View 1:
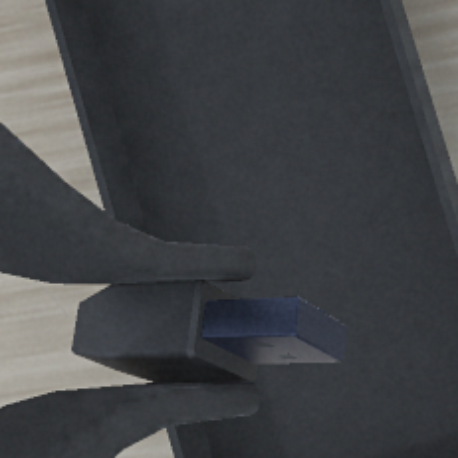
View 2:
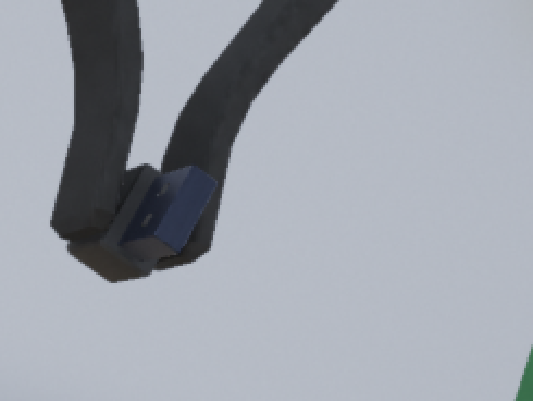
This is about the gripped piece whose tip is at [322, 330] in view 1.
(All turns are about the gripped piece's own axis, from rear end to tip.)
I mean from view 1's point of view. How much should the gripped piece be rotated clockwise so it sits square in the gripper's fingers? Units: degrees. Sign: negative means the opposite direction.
-16
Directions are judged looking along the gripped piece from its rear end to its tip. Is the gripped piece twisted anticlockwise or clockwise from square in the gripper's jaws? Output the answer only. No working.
anticlockwise
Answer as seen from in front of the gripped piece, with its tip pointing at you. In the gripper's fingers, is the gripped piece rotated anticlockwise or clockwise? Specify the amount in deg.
16° clockwise
